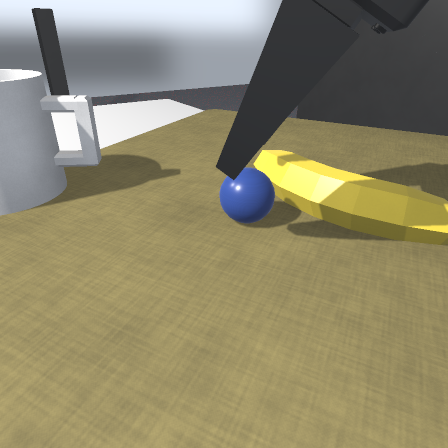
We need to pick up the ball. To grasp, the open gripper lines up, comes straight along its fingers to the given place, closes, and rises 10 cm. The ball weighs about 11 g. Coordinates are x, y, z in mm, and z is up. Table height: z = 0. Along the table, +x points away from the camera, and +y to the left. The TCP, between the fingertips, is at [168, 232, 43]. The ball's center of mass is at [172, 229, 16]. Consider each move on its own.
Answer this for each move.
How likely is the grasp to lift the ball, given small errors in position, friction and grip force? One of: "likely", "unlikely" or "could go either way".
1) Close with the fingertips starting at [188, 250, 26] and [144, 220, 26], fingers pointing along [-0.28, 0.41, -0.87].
could go either way
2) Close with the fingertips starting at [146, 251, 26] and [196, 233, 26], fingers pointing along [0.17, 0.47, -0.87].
unlikely
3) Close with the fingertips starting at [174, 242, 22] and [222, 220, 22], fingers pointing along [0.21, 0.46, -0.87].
unlikely
